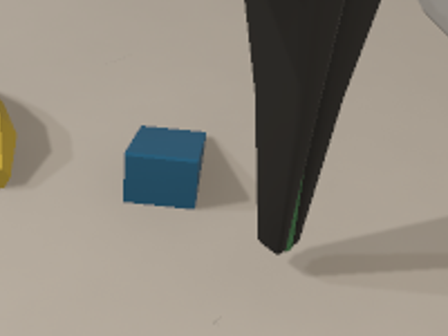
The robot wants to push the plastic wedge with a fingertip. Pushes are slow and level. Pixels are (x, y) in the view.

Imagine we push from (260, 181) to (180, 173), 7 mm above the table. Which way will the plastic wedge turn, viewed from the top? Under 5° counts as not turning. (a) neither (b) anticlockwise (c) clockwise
c
